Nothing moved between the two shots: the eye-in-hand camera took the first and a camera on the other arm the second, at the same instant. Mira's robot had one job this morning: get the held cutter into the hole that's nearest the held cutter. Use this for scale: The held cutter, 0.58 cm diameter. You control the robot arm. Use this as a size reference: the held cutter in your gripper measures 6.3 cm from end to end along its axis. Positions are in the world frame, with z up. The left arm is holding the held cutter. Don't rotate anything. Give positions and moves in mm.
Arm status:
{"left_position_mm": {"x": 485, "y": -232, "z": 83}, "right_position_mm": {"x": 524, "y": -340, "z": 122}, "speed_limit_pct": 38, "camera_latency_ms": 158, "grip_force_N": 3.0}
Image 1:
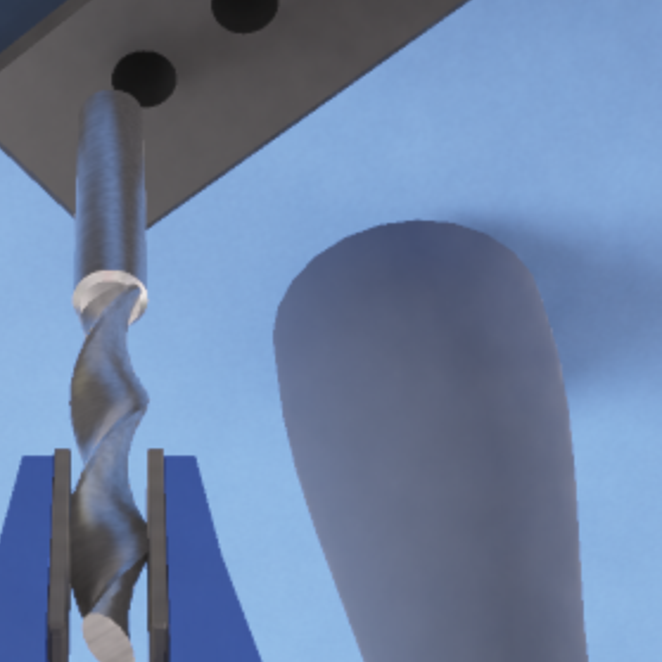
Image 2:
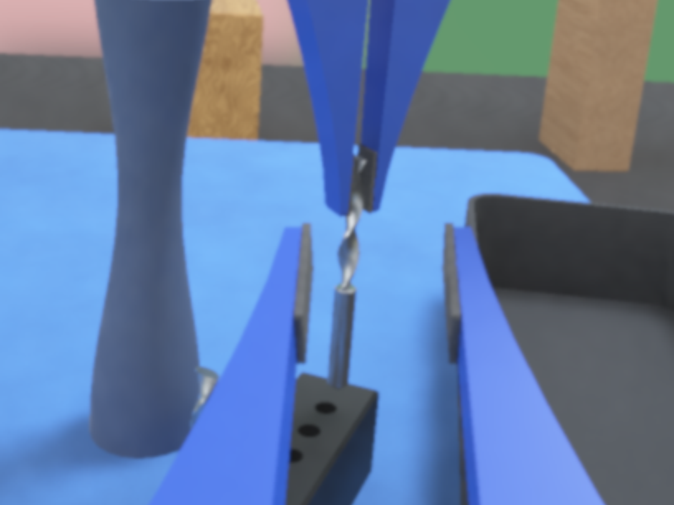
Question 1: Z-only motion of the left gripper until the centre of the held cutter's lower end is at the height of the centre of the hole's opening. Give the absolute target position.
{"x": 485, "y": -232, "z": 76}
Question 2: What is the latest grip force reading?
3.0 N
